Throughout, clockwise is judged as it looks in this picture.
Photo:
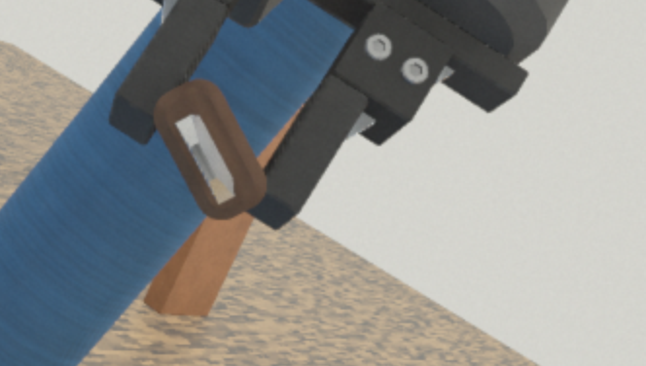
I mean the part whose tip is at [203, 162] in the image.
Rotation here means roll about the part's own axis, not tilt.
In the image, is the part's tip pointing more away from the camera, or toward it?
Toward
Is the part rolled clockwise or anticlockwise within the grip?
Clockwise
